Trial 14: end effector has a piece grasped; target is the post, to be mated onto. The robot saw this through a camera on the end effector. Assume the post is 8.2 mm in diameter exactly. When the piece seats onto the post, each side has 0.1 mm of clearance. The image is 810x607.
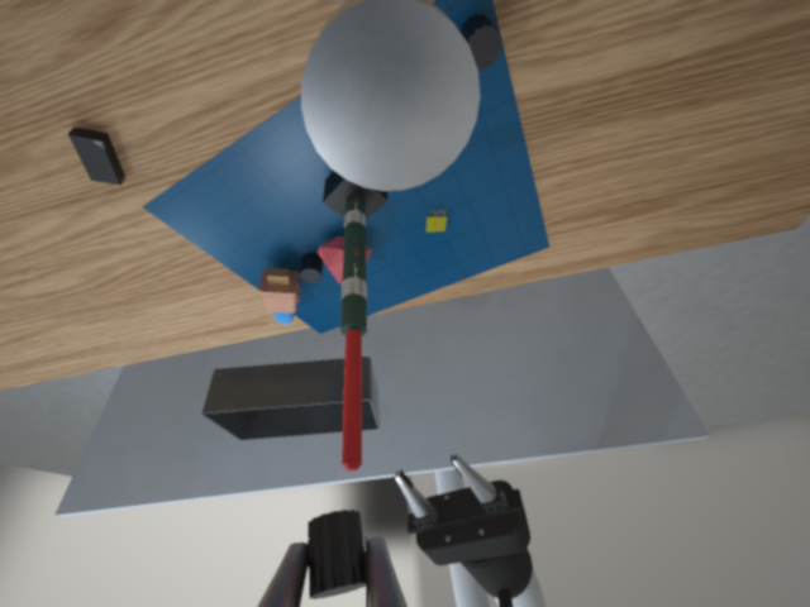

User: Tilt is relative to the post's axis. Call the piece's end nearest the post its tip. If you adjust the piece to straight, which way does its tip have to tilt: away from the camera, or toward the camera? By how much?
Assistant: Toward the camera, 8 degrees
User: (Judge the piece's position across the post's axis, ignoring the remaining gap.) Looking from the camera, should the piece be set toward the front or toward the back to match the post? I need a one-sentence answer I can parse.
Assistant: It should be set toward the front.
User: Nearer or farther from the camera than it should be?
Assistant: farther
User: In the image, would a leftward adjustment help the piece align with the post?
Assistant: No
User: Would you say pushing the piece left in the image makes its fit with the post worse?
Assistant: Yes
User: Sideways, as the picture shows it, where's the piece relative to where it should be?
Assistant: Too far left
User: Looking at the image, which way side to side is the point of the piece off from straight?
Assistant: Left
